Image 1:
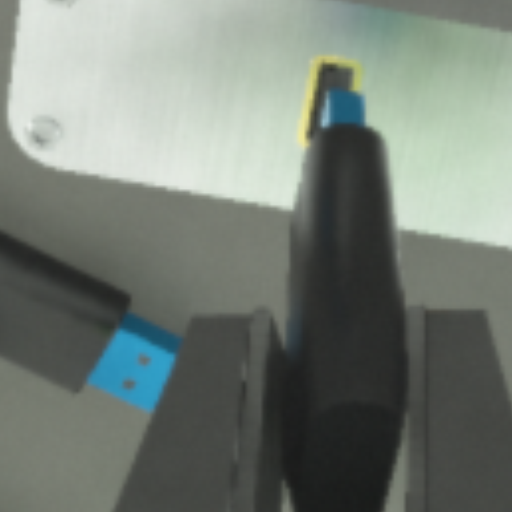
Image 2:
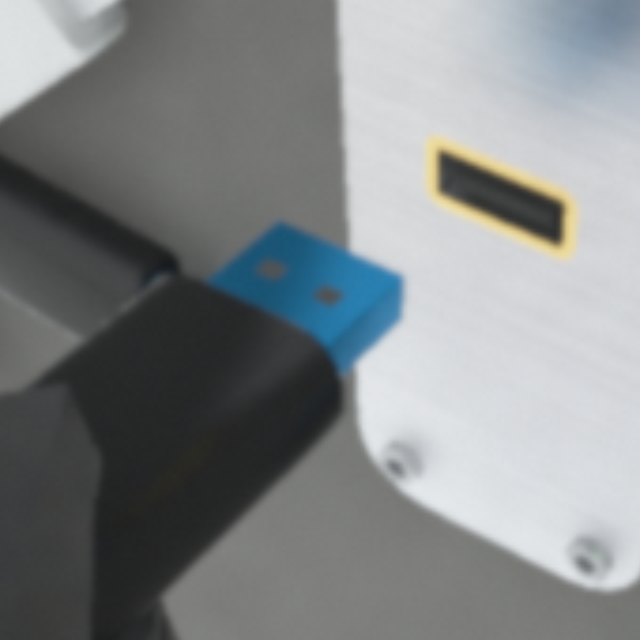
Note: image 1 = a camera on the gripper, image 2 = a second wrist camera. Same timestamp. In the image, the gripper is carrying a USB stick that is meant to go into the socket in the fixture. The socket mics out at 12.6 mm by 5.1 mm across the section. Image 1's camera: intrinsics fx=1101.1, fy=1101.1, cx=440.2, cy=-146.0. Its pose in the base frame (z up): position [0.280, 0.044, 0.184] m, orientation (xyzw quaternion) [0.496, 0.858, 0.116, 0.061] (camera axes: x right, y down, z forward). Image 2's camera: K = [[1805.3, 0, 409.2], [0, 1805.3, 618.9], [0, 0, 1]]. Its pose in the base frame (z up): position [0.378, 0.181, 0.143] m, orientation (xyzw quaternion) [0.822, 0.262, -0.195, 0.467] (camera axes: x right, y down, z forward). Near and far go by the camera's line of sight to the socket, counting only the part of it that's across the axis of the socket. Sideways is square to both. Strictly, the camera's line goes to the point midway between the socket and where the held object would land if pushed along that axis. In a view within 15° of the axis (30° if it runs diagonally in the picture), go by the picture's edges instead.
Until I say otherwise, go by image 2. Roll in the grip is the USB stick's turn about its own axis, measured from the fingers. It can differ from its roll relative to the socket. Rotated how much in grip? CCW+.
-13.5°

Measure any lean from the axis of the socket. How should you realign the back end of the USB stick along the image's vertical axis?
Tilt it down

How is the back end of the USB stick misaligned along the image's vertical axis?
Tilted up

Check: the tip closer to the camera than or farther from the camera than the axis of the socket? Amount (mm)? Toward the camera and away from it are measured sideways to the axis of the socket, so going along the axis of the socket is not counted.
Farther, 1 mm

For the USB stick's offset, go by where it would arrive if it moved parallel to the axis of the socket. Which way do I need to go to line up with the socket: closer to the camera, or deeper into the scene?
Closer to the camera.

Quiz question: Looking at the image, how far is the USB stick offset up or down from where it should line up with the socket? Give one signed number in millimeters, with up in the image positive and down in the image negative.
+5 mm

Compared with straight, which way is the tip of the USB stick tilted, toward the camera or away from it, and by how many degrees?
Away from the camera, 5.6°

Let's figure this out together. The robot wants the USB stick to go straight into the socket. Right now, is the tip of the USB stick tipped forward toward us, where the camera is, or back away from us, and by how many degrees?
Back away from us, 5.6 degrees.

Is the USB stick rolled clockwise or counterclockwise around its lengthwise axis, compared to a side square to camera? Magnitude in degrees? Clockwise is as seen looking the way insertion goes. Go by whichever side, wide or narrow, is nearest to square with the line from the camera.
Counterclockwise, 35.4 deg
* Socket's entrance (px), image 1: [330, 104]
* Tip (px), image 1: [337, 131]
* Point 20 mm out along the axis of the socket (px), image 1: [316, 182]
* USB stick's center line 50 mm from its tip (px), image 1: [347, 456]
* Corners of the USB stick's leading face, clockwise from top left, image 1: [328, 87], [364, 92], [346, 174], [311, 170]
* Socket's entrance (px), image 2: [499, 197]
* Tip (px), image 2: [341, 268]
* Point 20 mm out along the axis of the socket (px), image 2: [359, 340]
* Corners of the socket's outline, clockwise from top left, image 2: [436, 145], [566, 201], [563, 249], [436, 194]
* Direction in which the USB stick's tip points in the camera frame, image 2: [0.54, -0.61, 0.57]
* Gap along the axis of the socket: 15 mm
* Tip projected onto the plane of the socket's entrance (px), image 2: [450, 162]
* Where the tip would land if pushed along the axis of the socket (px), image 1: [346, 75]

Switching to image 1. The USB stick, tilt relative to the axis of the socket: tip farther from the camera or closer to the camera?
Closer

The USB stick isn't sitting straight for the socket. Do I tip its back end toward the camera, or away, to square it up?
Toward

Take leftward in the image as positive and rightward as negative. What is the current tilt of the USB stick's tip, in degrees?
5.7°
